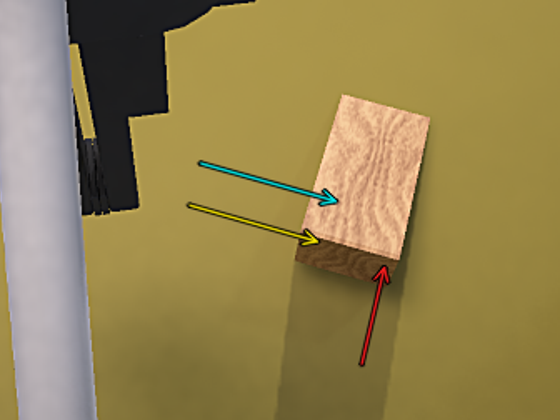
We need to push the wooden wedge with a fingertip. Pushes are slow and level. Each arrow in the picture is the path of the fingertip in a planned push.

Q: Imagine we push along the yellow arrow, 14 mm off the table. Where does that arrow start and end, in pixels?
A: From (189, 205) to (316, 241)

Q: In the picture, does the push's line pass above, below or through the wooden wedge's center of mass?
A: Below it

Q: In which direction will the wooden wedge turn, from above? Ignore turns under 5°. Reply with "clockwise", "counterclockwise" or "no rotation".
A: counterclockwise
